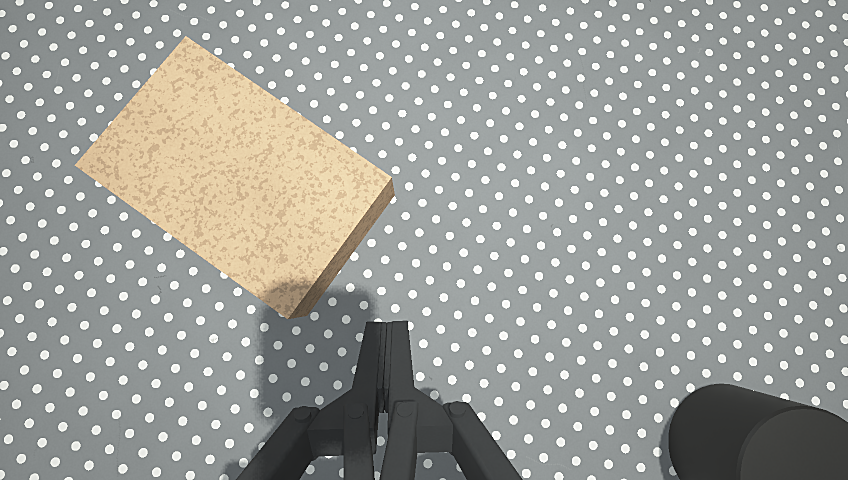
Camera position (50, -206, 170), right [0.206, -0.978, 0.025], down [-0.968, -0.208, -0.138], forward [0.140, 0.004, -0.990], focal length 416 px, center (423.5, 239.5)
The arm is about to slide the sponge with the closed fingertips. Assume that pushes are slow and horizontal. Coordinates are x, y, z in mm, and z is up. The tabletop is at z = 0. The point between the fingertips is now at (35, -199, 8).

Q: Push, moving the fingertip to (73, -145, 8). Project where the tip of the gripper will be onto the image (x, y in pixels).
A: (273, 208)

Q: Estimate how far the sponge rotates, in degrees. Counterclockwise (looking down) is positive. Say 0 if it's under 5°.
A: 0
